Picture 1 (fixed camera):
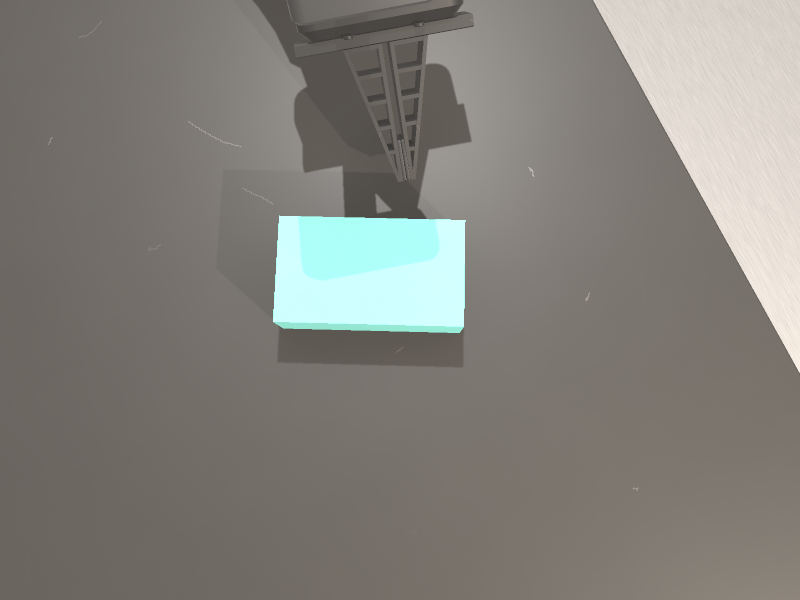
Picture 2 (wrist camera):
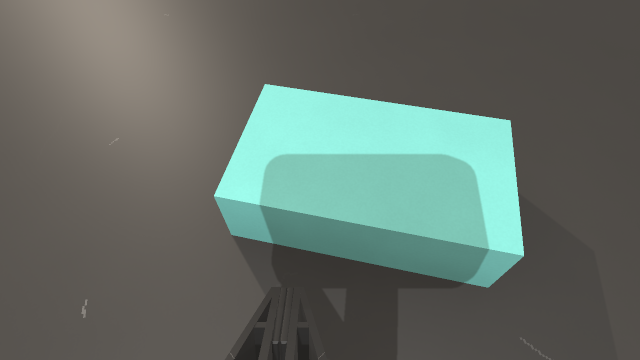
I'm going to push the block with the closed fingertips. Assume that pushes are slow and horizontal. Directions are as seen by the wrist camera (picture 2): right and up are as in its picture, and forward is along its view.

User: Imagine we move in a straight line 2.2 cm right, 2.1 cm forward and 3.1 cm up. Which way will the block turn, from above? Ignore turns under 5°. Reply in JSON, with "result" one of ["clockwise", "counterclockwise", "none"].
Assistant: {"result": "none"}

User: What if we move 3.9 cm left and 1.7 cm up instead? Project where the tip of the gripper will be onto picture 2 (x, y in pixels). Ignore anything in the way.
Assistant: (157, 250)

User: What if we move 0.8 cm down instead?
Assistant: (288, 334)

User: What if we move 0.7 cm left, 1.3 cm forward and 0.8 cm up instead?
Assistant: (272, 269)

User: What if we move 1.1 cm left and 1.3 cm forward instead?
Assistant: (257, 293)

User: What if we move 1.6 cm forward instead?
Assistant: (292, 291)
